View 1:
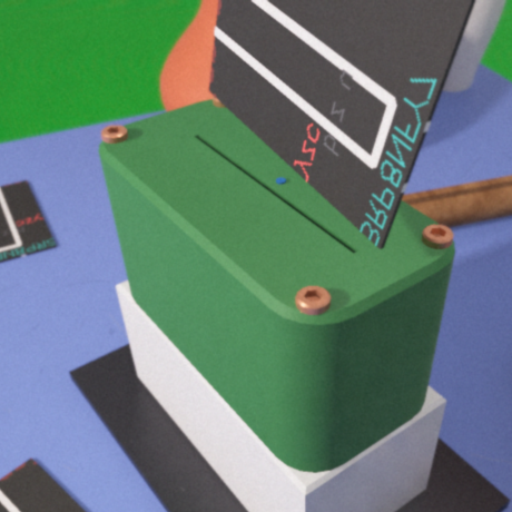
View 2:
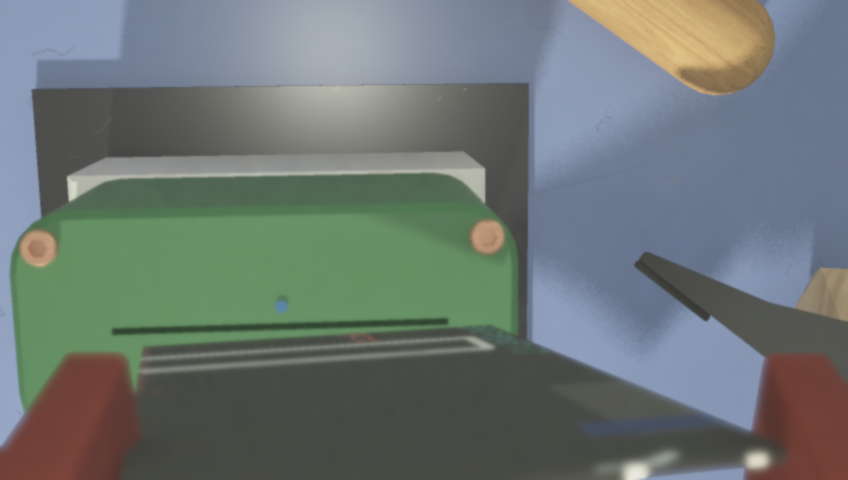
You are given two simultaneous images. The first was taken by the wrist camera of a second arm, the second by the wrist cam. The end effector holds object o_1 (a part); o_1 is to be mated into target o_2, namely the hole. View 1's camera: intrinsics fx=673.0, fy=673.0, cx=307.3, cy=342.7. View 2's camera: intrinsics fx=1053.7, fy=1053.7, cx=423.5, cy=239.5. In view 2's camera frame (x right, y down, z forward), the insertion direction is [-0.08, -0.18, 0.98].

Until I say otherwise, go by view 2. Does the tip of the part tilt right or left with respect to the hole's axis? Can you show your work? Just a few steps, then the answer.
Tip at (323, 337)
50 mm back along its center line: (388, 398)
If it were straight, that would be at (319, 462)
The difference has a component of 69.9 px right
At about 9.22 px/mm, that's 69.9 / 9.22 = 7.6 mm
Its tail end leans asin(7.6 / 50) = 9° that way, so its tip points left
Answer: Left
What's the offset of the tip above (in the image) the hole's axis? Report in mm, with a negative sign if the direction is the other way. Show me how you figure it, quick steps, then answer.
Tip at (323, 337), hole at (282, 326)
Gap along the axis ≈ 8.4 mm
Pushed straight in, it lands at (323, 324)
Its miss has a component of 1.6 px up in the image
Scale that way ≈ 5.96 px/mm
Offset = 1.6 / 5.96 = 0.3 mm
Answer: 0.3
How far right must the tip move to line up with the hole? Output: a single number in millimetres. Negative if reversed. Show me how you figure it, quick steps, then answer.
Tip at (323, 337), hole at (282, 326)
Gap along the axis ≈ 8.4 mm
Pushed straight in, it lands at (323, 324)
Its miss has a component of 41.5 px right
Scale that way ≈ 6.19 px/mm
Offset = 41.5 / 6.19 = 6.7 mm
Answer: -6.7
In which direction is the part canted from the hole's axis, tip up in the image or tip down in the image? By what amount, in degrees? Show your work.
Tip at (323, 337)
50 mm back along its center line: (388, 398)
If it were straight, that would be at (319, 462)
The difference has a component of 57.9 px up in the image
At about 8.75 px/mm, that's 57.9 / 8.75 = 6.6 mm
Its tail end leans asin(6.6 / 50) = 8° that way, so its tip points down in the image
Answer: Down, 8°
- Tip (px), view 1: (287, 163)
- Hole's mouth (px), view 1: (267, 187)
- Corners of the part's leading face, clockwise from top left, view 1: (212, 95), (215, 94), (378, 244), (374, 245)
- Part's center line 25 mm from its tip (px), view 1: (316, 29)
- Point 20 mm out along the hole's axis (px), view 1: (263, 90)
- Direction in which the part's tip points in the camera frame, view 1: [-0.21, 0.67, 0.71]
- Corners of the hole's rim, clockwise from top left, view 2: (118, 327), (441, 318), (441, 325), (118, 335)
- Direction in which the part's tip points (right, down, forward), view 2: [-0.23, -0.04, 0.97]
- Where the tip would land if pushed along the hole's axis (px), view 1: (288, 201)
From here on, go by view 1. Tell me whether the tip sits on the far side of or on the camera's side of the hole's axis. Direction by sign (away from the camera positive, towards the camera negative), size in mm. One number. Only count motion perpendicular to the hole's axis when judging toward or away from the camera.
-5.3
